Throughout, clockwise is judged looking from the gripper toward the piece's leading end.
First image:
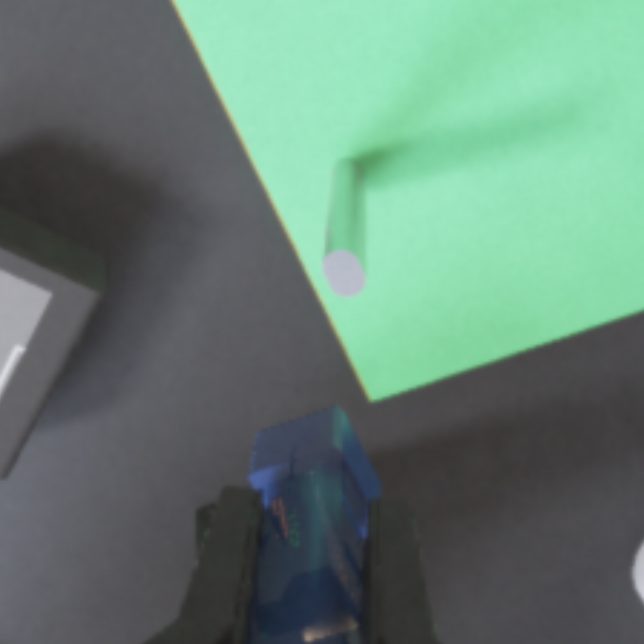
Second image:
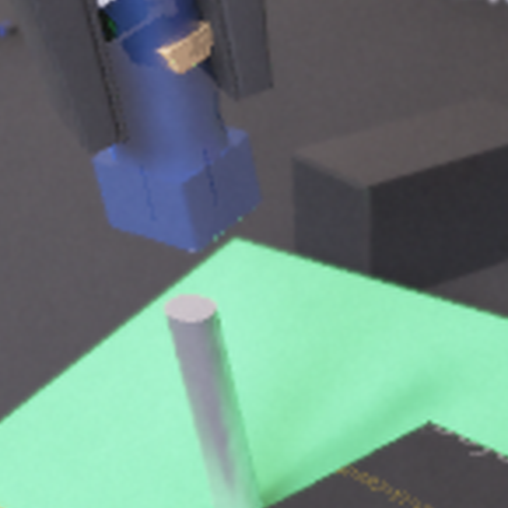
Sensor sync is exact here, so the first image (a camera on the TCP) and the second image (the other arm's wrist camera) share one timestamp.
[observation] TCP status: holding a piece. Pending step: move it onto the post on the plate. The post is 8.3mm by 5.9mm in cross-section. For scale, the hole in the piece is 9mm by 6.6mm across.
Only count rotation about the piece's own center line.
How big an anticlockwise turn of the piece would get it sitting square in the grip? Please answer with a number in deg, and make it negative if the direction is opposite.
-27.3
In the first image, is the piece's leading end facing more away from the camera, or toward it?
away
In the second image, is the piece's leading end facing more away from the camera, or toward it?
away
